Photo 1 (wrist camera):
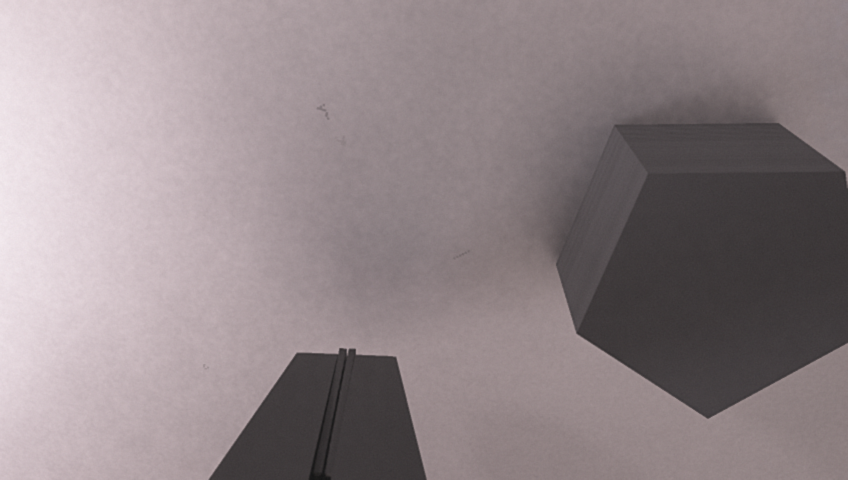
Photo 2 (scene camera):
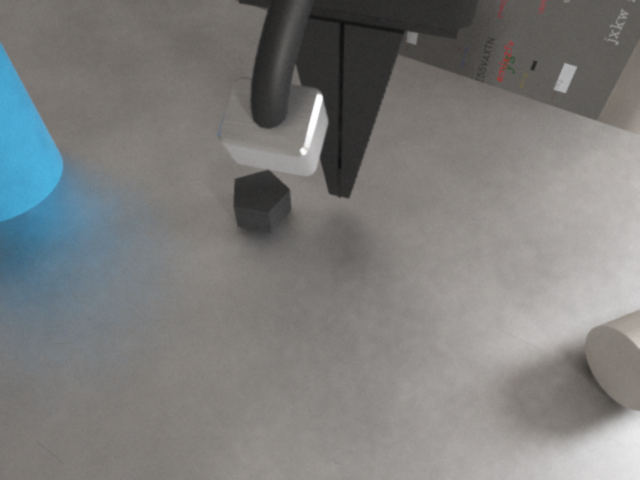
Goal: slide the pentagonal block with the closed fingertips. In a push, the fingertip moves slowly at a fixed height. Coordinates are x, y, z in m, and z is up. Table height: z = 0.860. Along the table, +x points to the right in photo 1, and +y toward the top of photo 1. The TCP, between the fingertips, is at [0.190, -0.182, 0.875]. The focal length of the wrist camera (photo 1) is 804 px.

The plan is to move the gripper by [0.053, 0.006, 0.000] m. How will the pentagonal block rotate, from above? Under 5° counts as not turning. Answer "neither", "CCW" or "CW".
CCW

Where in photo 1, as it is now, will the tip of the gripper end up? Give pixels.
[745, 348]

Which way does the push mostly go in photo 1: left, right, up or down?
right

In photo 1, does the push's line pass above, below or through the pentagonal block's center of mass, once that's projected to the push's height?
Below it
